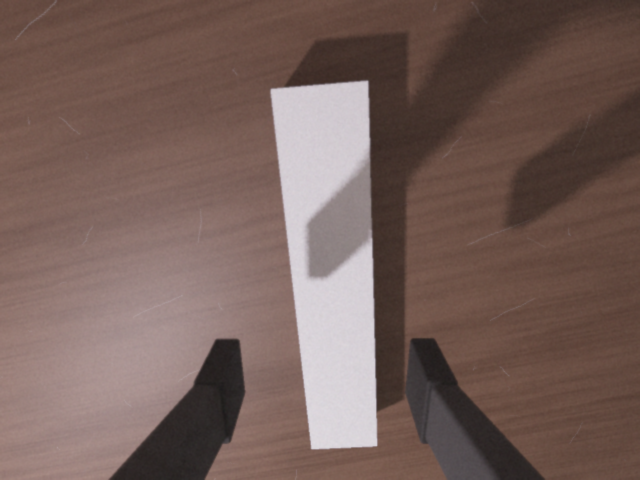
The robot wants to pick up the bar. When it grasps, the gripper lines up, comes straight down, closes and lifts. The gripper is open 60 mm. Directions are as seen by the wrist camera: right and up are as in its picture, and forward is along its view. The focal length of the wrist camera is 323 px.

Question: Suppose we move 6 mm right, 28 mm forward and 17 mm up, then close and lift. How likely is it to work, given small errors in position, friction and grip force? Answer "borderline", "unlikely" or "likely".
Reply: unlikely
